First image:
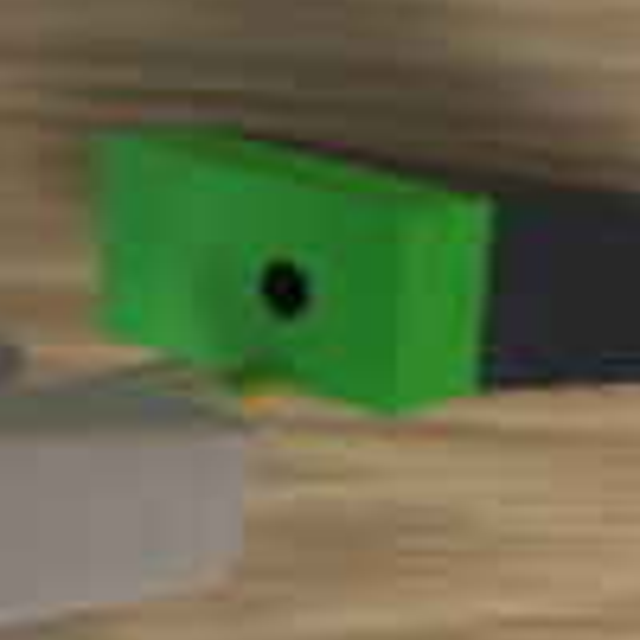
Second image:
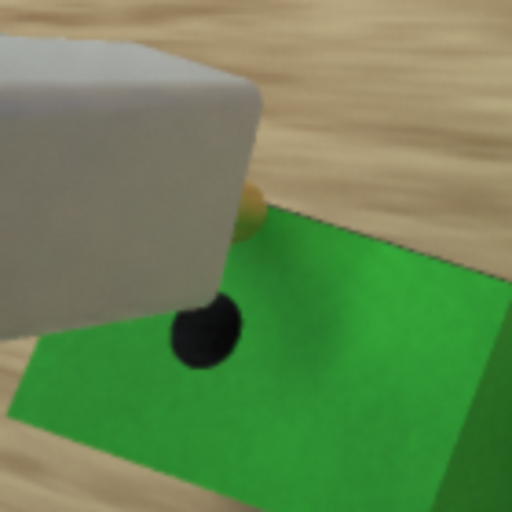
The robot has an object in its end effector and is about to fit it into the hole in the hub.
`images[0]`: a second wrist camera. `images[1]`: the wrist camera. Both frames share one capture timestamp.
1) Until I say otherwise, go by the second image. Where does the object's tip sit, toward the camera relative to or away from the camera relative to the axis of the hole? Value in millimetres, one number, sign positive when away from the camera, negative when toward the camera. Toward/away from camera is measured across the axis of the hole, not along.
-0.1
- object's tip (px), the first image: (277, 376)
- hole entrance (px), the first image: (285, 289)
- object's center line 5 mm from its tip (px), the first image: (223, 394)
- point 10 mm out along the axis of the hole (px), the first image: (171, 311)
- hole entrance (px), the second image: (206, 330)
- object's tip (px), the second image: (242, 215)
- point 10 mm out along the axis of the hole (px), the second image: (70, 301)
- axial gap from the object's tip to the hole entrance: 0.6 mm
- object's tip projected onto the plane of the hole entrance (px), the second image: (249, 217)
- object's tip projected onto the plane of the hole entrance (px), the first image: (283, 375)
